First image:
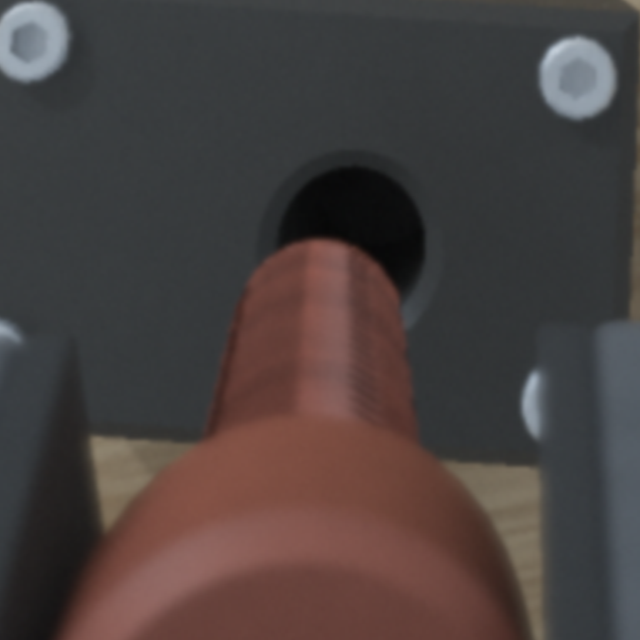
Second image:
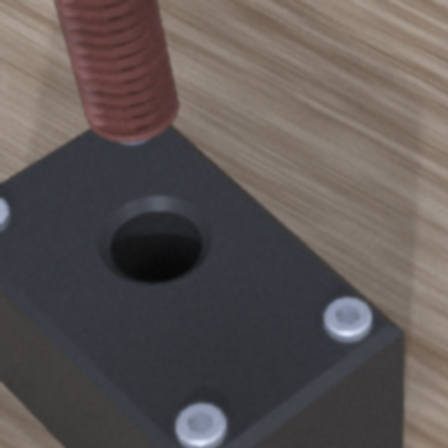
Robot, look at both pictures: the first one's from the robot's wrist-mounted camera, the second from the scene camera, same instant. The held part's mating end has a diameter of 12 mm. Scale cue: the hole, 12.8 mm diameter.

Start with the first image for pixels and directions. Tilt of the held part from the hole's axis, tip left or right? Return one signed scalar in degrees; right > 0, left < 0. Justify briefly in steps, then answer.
Tip at (317, 329)
30 mm back along its center line: (308, 476)
If it were straight, that would be at (260, 469)
The difference has a component of 47.9 px right
At about 19.11 px/mm, that's 47.9 / 19.11 = 2.5 mm
Its rear end leans asin(2.5 / 30) = 5° that way, so its tip points left
So: -5
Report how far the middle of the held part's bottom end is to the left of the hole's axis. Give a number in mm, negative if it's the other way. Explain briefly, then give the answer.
Tip at (317, 329), hole at (349, 249)
Gap along the axis ≈ 26.0 mm
Pushed straight in, it lands at (347, 253)
Its miss has a component of 2.1 px left
Scale that way ≈ 11.88 px/mm
Offset = 2.1 / 11.88 = 0.2 mm
So: +0.2
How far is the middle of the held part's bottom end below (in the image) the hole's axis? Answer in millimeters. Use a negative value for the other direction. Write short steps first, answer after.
Tip at (317, 329), hole at (349, 249)
Gap along the axis ≈ 26.0 mm
Pushed straight in, it lands at (347, 253)
Its miss has a component of 3.4 px toward the bottom of the picture
Scale that way ≈ 12.93 px/mm
Offset = 3.4 / 12.93 = 0.3 mm
So: +0.3
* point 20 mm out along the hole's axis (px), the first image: (327, 304)
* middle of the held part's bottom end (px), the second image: (133, 111)
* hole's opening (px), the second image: (155, 239)
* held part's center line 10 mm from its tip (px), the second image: (118, 51)
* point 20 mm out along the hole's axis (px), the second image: (136, 144)
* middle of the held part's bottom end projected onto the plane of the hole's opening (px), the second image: (157, 239)
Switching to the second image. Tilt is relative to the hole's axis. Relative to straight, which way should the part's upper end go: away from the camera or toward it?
Its upper end should go toward the camera.
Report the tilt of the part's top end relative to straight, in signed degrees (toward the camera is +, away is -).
-4°
